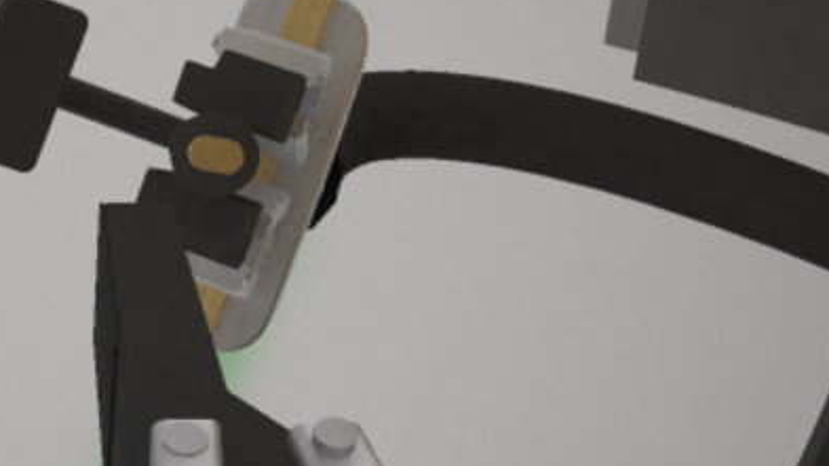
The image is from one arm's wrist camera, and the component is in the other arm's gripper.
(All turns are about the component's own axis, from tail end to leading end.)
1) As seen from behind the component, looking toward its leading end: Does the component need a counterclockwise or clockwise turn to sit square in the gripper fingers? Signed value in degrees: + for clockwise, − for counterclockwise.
-10

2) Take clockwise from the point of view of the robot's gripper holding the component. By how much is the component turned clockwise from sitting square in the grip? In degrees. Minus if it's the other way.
10

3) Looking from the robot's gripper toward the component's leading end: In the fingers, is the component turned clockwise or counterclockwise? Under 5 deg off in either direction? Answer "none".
clockwise

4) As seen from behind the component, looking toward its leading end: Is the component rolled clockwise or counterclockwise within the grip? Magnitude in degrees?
clockwise, 10 deg
